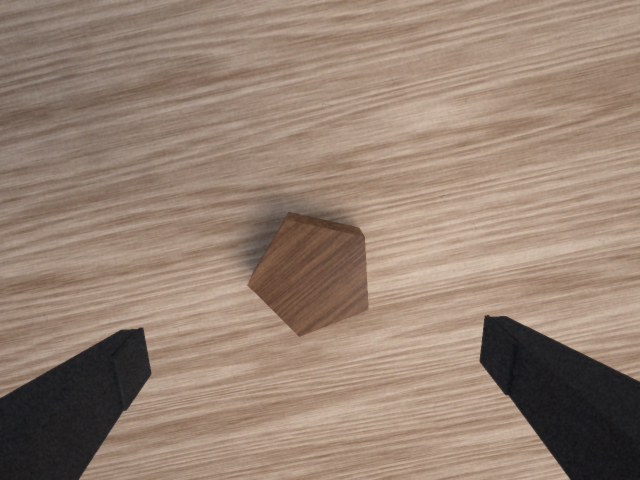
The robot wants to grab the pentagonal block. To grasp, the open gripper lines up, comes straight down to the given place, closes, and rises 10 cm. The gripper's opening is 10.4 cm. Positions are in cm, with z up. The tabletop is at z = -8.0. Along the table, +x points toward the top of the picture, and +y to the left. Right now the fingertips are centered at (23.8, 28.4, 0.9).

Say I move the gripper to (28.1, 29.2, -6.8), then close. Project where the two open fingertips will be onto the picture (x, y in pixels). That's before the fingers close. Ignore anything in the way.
(190, 183) and (402, 177)

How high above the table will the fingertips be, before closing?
1.2 cm

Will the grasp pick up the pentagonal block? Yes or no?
No
